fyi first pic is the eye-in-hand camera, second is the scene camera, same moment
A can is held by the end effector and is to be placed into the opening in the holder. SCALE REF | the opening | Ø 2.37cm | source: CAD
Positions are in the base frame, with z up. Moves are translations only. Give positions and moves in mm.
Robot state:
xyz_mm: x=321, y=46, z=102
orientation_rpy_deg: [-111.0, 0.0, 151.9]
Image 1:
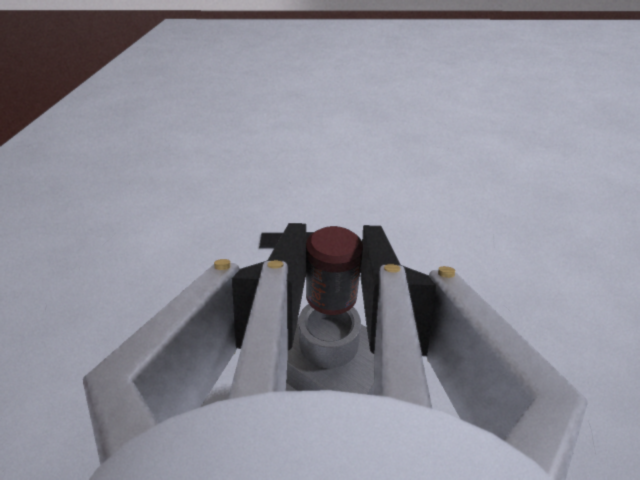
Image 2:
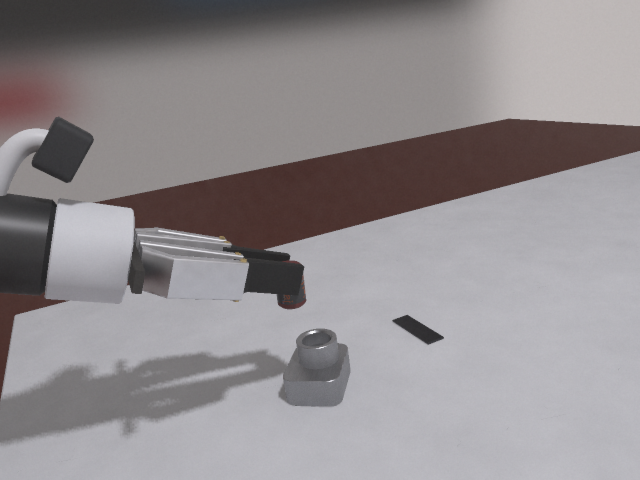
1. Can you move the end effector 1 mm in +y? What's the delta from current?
x=0, y=1, z=0
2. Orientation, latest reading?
[-111.0, 0.0, 151.9]
